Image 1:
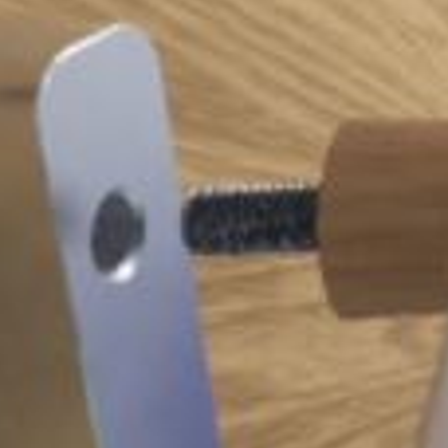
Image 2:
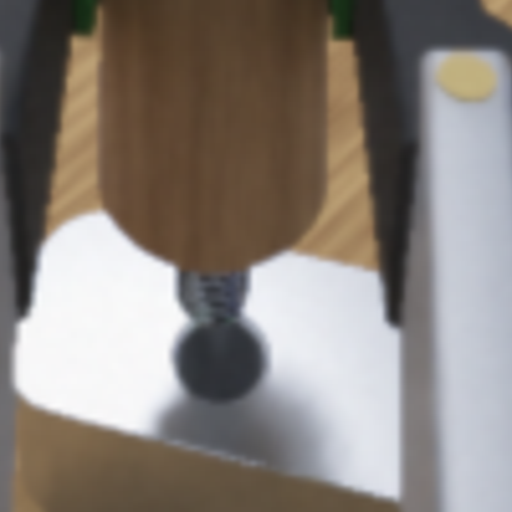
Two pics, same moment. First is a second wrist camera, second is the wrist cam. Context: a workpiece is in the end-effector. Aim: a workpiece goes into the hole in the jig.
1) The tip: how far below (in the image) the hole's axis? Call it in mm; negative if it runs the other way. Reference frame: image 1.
-1.8
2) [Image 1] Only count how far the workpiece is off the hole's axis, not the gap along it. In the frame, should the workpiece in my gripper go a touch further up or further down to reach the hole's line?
down
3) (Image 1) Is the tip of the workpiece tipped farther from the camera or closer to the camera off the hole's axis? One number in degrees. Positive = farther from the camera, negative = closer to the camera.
-1.9
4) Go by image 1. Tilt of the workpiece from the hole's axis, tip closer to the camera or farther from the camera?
closer
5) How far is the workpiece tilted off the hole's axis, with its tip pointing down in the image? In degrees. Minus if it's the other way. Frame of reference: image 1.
1.2
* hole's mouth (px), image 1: x=119, y=233
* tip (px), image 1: x=195, y=220
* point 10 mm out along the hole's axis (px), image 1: x=187, y=233
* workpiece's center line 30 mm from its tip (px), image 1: x=405, y=215
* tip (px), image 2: x=212, y=294
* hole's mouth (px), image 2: x=220, y=354
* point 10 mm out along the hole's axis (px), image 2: x=220, y=308
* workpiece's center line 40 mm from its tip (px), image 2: x=213, y=66
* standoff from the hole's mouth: 10.7 mm
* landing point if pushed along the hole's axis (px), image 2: x=212, y=344
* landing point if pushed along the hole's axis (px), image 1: x=122, y=220
